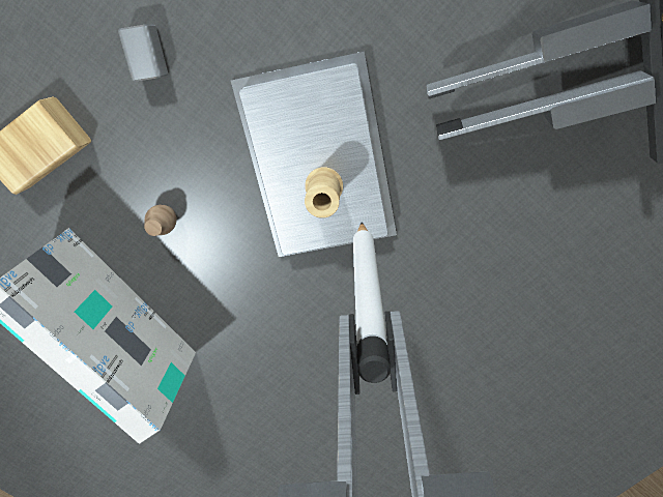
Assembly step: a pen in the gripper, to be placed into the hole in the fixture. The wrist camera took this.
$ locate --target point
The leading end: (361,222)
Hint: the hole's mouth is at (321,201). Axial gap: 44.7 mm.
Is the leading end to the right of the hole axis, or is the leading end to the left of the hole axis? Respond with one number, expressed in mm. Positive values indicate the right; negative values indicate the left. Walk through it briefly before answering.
Leading end at (361,222), hole at (321,201)
Gap along the axis ≈ 44.7 mm
Pushed straight in, it lands at (359,196)
Its miss has a component of 37.5 px to the right
Scale that way ≈ 1.69 px/mm
Offset = 37.5 / 1.69 = 22.2 mm
Answer: 22.2
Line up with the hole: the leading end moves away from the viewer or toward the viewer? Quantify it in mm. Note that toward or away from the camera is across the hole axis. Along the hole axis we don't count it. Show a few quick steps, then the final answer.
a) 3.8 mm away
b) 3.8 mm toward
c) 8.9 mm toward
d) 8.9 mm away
Leading end at (361,222), hole at (321,201)
Gap along the axis ≈ 44.7 mm
Pushed straight in, it lands at (359,196)
Its miss has a component of 6.1 px toward the viewer
Scale that way ≈ 1.62 px/mm
Offset = 6.1 / 1.62 = 3.8 mm
Answer: a
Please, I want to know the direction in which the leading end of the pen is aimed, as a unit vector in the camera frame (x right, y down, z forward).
[0.01, -0.38, 0.93]
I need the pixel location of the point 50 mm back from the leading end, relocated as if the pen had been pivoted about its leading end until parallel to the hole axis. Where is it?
(365,263)
